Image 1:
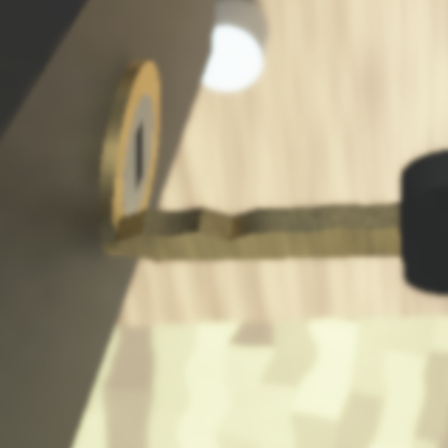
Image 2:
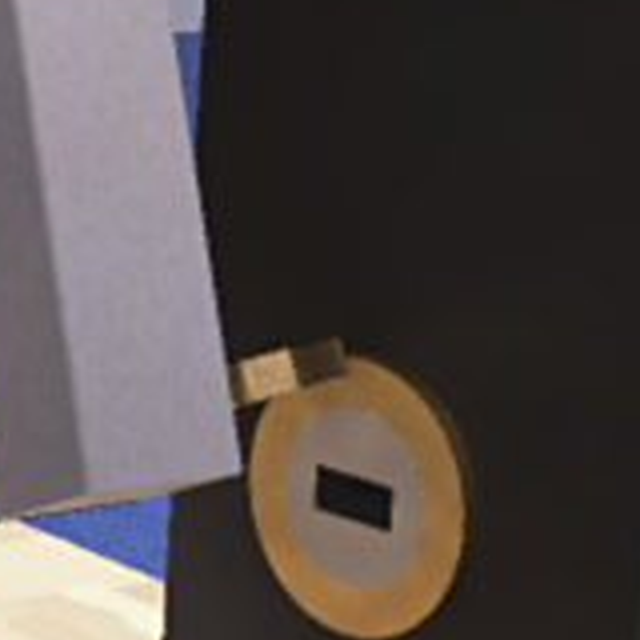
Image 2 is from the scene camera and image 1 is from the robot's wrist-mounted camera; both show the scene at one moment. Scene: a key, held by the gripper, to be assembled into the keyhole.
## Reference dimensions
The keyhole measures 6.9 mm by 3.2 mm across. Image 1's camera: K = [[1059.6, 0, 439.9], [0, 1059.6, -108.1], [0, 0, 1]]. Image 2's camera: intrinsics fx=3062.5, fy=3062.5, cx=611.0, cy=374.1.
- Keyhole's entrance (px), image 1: (138, 155)
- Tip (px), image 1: (118, 235)
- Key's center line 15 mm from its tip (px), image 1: (279, 231)
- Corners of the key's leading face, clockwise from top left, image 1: (119, 217), (123, 227), (118, 253), (113, 243)
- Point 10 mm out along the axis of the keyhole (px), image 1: (238, 162)
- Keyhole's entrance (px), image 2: (353, 498)
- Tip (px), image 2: (333, 359)
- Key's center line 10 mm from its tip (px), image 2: (240, 384)
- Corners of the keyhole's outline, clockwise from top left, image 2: (317, 463), (395, 488), (391, 533), (313, 508)
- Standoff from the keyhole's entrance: 0 mm
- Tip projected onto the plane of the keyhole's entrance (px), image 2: (336, 359)
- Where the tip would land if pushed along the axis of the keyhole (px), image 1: (115, 235)

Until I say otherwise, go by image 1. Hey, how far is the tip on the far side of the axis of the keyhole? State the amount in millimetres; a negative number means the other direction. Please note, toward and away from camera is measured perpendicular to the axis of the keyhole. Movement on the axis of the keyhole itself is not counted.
-6

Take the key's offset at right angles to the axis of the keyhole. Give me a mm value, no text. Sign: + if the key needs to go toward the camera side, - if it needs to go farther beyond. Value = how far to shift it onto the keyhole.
-6

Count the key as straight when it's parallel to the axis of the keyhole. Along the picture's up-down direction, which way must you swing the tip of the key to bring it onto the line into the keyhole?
Upward

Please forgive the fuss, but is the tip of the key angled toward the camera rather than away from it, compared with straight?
No

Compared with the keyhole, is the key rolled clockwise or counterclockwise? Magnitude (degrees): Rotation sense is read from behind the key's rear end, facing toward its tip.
25° counterclockwise

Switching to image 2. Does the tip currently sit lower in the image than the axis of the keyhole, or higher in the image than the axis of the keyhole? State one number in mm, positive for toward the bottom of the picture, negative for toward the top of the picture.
-9

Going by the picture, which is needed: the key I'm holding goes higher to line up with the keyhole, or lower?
lower

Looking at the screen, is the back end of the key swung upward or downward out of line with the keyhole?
downward

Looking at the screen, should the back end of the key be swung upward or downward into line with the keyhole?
upward
